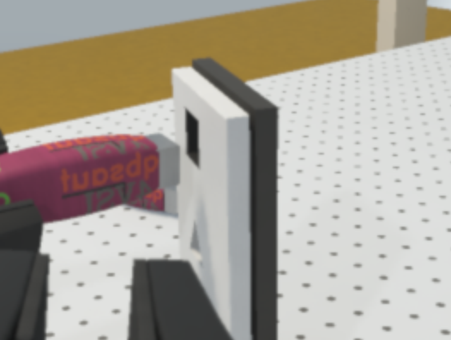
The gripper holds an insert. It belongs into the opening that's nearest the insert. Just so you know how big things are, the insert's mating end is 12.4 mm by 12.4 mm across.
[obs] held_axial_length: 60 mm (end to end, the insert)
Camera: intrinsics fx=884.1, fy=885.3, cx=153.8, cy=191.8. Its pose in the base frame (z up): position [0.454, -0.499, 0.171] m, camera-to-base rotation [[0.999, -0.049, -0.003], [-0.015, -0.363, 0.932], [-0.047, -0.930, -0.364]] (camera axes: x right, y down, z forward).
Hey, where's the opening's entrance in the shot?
[192, 137]
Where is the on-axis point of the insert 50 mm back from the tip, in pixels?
[10, 190]
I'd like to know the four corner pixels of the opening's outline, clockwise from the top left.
[185, 109], [197, 121], [199, 167], [186, 152]
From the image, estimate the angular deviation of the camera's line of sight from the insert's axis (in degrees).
64.5 degrees
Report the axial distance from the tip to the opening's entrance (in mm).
7 mm
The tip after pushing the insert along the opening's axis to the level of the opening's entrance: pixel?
[193, 155]
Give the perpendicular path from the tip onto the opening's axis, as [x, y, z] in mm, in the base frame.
[-0.1, 0.2, 5.4]
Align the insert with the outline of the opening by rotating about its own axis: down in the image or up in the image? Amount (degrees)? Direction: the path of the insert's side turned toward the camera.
Up, 3.4 degrees
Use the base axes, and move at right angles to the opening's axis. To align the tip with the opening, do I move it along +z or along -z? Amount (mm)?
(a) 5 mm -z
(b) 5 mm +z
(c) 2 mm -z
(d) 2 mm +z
b
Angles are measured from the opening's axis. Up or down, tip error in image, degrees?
Up 4.1°
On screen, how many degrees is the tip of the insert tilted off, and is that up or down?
4.1°, up
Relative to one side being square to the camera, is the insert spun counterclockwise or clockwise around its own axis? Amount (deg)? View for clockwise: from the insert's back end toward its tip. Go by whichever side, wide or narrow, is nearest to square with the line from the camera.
Clockwise, 24.5 degrees
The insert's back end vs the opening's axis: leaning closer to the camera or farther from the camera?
Closer
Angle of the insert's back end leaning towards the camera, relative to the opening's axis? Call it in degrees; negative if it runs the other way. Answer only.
+13.2
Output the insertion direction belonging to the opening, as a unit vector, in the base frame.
[0.98, 0.21, 0.00]
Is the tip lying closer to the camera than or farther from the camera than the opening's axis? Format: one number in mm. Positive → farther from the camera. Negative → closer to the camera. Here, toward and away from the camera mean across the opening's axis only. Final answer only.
+2
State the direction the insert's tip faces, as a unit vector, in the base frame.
[0.90, 0.44, -0.01]
